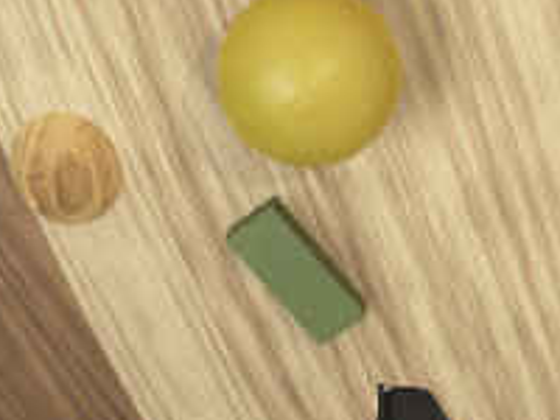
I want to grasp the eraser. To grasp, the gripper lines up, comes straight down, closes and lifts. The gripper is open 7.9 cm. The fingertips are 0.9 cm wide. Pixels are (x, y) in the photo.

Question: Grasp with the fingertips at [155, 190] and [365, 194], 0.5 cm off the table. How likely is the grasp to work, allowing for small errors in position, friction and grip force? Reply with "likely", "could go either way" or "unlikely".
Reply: unlikely
